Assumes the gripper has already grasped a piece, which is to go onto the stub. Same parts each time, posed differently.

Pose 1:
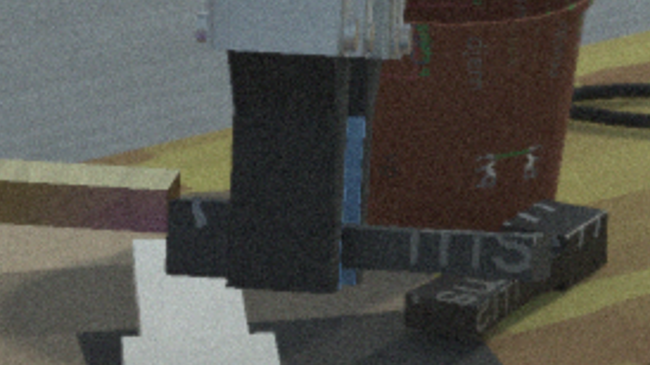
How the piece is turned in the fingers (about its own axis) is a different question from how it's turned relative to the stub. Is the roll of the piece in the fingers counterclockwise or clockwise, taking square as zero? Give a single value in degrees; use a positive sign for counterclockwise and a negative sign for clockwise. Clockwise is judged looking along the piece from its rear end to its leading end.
0
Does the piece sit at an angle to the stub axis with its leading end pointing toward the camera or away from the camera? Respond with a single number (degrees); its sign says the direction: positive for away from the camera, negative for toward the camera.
7
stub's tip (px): (174, 201)

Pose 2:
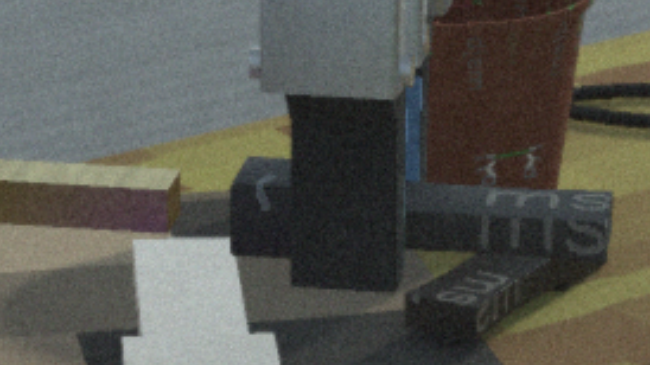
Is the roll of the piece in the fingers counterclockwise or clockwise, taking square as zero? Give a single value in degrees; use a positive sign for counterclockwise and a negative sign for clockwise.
0
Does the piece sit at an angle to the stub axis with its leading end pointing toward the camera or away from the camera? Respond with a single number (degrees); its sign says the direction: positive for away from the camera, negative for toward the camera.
0
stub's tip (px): (174, 201)

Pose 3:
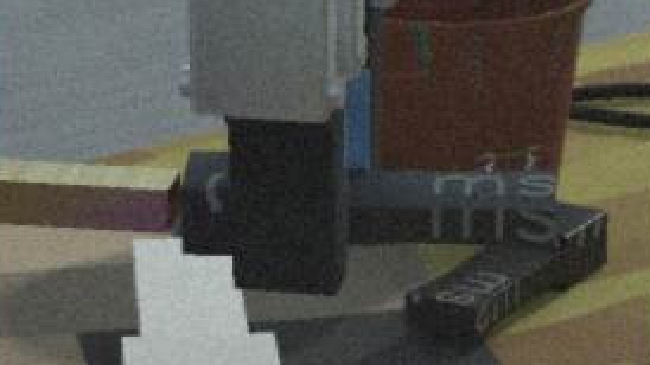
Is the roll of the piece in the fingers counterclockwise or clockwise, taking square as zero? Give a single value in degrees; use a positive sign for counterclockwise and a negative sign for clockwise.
0
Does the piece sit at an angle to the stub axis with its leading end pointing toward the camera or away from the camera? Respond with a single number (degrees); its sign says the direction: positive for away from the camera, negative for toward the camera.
-5
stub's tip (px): (174, 201)

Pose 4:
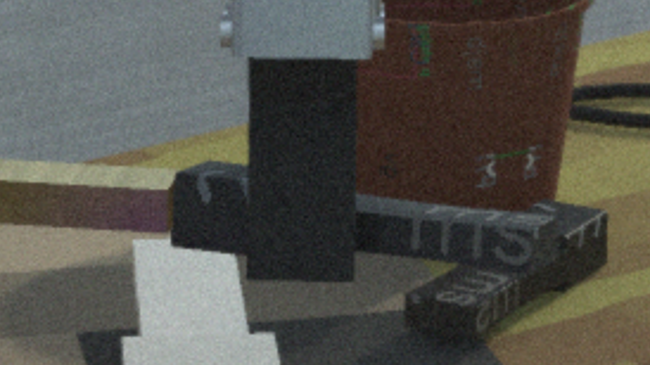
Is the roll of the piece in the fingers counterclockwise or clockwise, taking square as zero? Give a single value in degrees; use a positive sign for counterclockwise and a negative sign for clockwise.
0
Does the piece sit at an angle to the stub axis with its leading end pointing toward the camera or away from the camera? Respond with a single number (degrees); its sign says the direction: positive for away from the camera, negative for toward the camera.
10
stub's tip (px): (174, 201)

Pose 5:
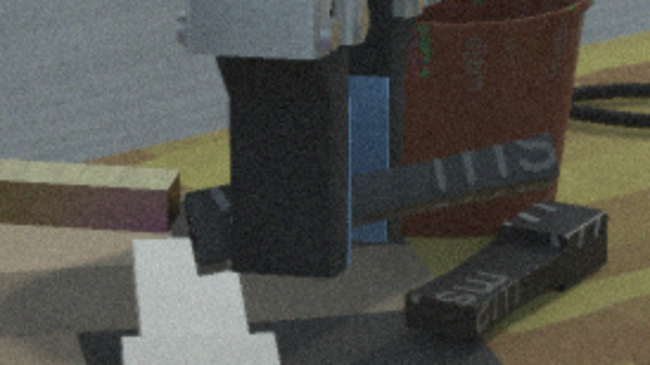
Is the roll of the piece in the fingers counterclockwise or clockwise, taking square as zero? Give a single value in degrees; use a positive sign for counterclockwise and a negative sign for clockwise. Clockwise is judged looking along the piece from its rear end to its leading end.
-14
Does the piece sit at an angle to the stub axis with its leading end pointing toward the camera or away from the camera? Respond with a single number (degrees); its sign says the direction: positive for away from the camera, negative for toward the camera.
-14
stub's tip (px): (174, 201)

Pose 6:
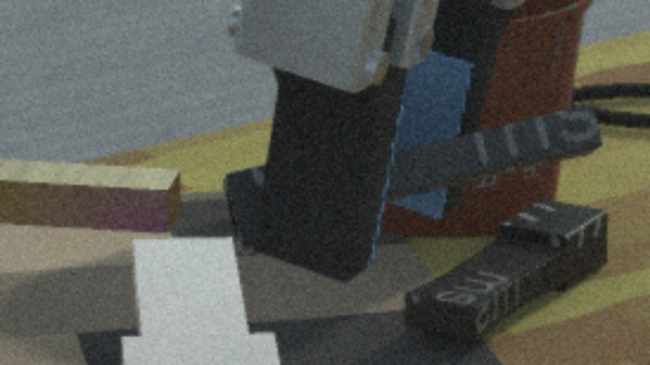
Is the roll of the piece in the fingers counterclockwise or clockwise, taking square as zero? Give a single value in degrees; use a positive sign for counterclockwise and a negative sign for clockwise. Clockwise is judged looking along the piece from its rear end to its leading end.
-15
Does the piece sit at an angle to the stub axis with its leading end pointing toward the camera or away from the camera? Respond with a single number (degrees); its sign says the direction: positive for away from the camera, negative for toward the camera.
-13
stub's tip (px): (174, 201)

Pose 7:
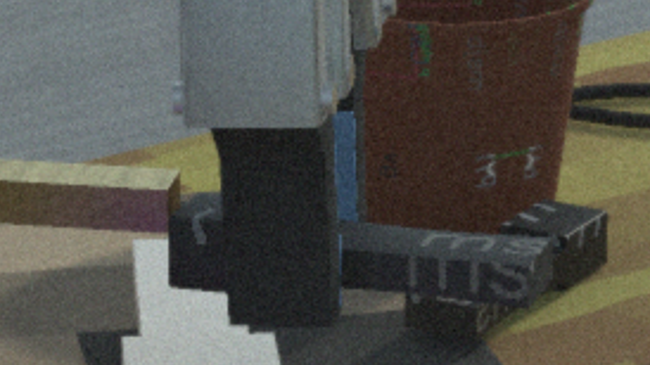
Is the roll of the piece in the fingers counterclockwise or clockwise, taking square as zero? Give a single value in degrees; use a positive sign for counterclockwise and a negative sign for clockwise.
0
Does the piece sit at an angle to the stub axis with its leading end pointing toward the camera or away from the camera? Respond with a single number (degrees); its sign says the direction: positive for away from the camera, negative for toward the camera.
8
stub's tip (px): (174, 201)

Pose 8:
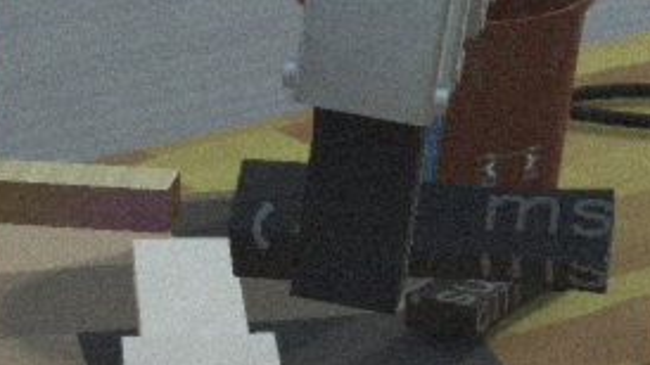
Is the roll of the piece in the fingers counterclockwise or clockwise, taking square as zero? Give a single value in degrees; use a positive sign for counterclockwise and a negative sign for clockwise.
30
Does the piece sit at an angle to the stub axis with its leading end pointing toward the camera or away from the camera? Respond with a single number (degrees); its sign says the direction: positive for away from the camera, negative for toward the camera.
0
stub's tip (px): (174, 201)
